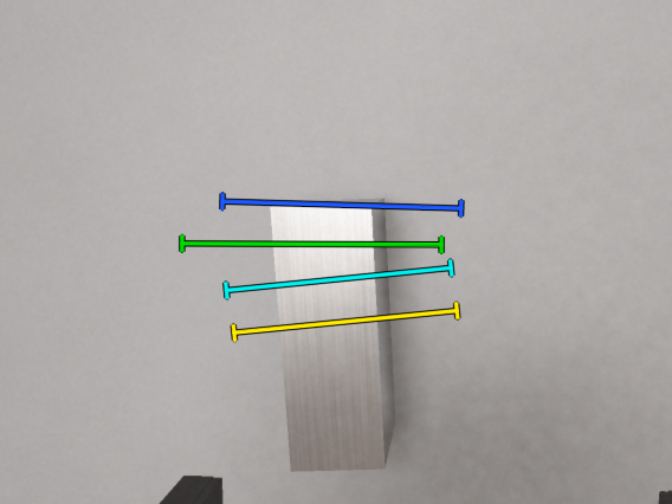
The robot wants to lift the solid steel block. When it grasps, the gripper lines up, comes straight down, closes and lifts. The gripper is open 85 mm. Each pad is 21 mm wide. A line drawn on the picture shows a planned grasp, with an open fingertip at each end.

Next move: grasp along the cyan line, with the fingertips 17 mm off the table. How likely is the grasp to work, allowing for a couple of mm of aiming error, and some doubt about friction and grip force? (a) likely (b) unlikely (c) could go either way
a
